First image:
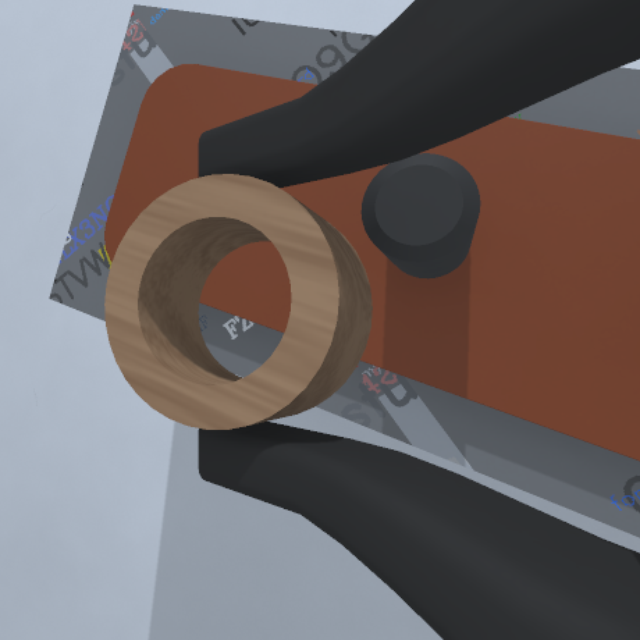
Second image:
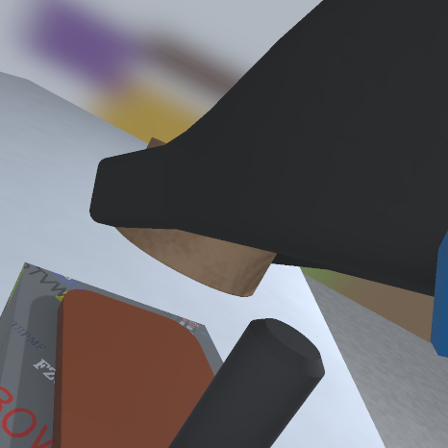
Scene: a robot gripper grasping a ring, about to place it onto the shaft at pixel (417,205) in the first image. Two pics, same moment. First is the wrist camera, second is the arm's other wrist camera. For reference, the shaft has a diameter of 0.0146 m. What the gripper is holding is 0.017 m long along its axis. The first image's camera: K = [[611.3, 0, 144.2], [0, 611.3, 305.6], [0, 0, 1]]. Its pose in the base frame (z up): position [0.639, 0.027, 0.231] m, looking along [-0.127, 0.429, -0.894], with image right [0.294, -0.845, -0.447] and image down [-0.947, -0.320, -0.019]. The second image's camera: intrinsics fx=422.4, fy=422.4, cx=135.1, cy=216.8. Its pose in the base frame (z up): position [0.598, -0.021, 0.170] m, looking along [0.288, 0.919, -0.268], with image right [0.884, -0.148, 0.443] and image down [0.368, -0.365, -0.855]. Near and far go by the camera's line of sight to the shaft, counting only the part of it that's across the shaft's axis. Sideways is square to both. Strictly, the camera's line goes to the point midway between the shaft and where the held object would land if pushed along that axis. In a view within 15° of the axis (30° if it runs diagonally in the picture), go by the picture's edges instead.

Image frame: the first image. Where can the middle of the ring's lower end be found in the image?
(261, 310)
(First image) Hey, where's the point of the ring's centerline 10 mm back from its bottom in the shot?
(233, 305)
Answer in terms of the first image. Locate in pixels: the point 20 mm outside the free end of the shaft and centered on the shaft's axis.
(408, 172)
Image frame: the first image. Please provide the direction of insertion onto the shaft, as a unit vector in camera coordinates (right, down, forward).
[0.45, 0.02, 0.89]
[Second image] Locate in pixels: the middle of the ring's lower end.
(181, 253)
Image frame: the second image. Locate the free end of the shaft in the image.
(292, 337)
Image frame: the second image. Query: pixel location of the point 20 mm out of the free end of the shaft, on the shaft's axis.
(358, 242)
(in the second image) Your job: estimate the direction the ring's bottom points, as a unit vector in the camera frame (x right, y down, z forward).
[-0.45, 0.88, 0.16]
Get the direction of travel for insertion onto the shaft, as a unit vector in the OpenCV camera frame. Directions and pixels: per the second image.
[-0.44, 0.86, 0.27]
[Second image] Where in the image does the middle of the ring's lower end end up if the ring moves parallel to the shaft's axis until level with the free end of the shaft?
(176, 261)
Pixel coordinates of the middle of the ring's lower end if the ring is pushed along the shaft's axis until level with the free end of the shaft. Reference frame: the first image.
(264, 310)
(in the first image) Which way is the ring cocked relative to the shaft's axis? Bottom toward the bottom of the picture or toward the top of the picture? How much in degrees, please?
3° down
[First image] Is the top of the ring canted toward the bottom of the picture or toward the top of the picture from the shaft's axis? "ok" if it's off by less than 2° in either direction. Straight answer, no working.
up
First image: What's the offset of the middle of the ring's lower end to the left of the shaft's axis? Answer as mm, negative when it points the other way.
20.5
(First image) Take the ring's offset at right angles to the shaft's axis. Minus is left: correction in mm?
20.5 mm
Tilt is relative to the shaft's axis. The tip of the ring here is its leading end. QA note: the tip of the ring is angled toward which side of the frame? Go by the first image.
Right
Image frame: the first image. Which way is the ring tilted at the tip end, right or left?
Right
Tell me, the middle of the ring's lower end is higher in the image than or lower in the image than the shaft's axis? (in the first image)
lower
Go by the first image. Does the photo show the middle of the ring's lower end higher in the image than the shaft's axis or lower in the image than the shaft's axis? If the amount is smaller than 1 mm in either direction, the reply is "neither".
lower
